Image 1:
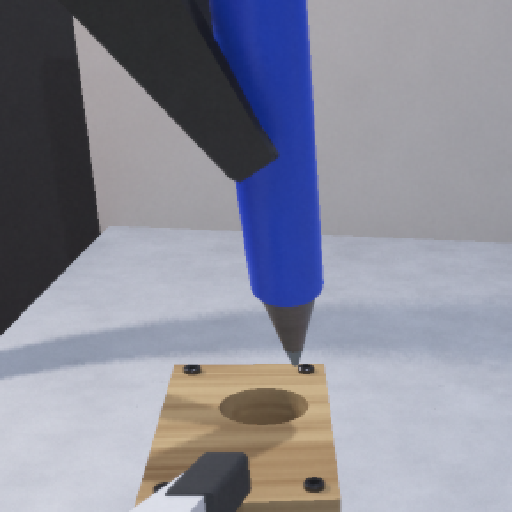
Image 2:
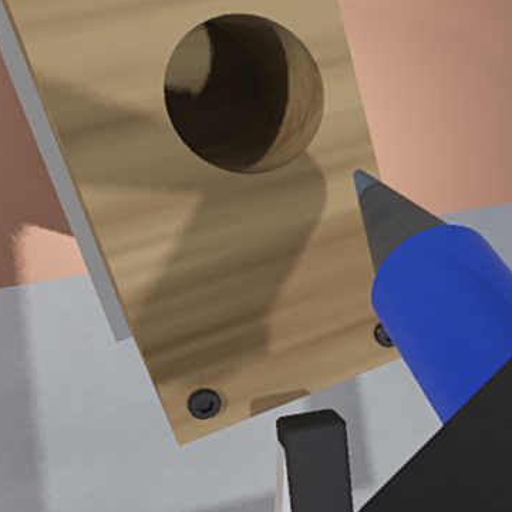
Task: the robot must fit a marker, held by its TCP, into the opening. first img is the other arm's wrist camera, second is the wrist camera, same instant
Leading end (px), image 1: (295, 364)
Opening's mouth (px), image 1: (264, 405)
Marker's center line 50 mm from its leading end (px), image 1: (277, 186)
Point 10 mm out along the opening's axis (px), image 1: (263, 370)
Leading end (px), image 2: (358, 174)
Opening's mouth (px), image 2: (247, 95)
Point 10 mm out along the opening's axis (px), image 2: (265, 99)
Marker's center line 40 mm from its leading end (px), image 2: (489, 358)
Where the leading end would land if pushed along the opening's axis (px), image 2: (321, 160)
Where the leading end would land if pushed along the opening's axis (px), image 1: (296, 425)
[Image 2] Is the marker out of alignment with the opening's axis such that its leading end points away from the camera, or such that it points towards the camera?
Towards
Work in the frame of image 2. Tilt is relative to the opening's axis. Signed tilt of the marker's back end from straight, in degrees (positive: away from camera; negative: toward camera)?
+9°
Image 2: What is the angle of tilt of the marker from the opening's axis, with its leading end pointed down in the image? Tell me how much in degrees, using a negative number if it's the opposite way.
-21
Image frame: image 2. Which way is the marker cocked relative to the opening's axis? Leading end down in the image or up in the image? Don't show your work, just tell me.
Up
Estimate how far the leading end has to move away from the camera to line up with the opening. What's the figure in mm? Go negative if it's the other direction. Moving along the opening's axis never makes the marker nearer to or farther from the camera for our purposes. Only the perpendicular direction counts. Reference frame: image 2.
-13.2
